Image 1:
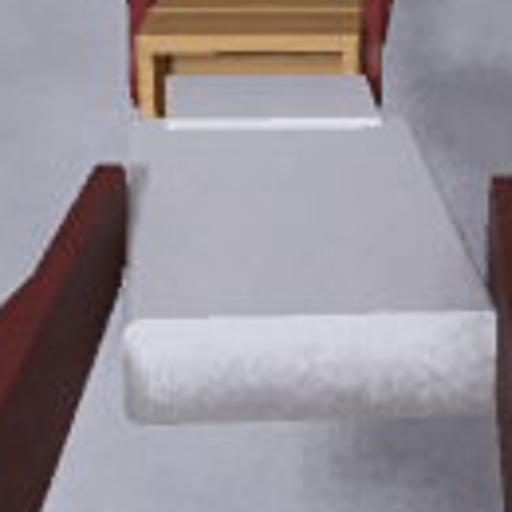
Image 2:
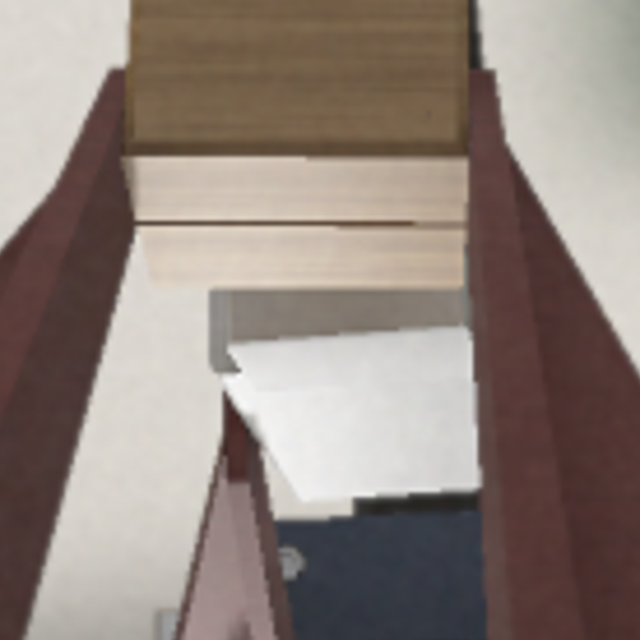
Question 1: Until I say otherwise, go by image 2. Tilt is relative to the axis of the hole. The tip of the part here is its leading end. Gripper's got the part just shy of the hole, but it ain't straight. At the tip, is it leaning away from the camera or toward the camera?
Toward
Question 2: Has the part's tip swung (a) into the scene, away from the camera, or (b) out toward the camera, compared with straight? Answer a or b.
b
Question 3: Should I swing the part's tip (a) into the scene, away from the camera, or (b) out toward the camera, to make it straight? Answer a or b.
a
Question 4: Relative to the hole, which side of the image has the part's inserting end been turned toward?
Left
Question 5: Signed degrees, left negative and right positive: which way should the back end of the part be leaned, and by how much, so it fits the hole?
-8°
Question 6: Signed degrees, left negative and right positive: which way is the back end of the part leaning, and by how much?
+8°
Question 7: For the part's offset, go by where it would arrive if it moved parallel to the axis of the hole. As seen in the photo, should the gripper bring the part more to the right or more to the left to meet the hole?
It should bring it more to the left.
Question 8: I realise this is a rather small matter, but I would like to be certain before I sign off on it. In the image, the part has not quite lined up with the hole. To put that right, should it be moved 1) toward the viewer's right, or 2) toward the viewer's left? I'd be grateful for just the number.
2
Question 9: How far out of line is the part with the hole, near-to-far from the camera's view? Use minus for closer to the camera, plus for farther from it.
-1.2 mm
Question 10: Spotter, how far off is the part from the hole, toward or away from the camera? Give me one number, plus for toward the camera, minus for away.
+1.2 mm
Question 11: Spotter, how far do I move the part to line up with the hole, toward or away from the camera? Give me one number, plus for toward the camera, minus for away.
-1.2 mm
